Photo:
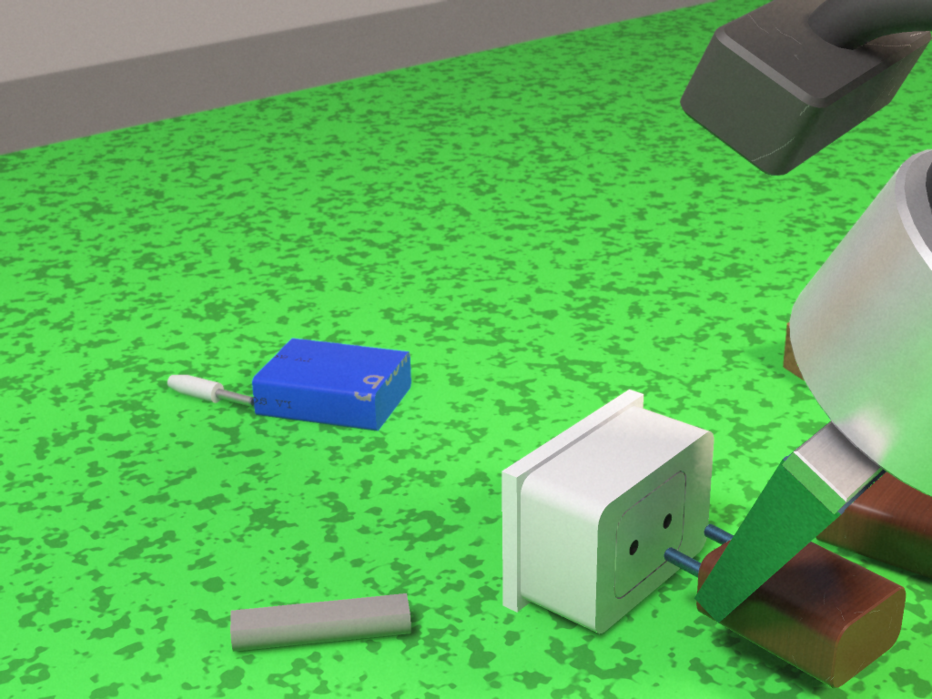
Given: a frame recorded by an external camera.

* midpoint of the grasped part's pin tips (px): (687, 541)
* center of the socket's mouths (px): (650, 534)
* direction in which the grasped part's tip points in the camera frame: [-0.67, -0.32, 0.67]
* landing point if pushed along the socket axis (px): (659, 529)
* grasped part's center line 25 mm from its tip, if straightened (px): (759, 570)
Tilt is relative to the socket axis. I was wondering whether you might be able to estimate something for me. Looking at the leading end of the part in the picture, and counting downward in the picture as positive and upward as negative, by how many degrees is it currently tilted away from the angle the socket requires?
-5°
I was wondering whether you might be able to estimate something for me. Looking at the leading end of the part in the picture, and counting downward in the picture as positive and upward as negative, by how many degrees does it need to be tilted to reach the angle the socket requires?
+5°
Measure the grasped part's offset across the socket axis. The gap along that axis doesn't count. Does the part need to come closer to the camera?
Yes.
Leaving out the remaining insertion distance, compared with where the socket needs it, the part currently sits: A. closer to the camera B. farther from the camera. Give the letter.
B
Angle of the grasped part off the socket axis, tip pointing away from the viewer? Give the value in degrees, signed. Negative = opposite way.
6
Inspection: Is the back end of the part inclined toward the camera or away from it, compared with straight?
The back end is inclined 6° toward the camera.
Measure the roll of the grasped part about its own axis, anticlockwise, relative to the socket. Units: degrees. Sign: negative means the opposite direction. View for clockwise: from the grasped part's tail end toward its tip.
0
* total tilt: 8°
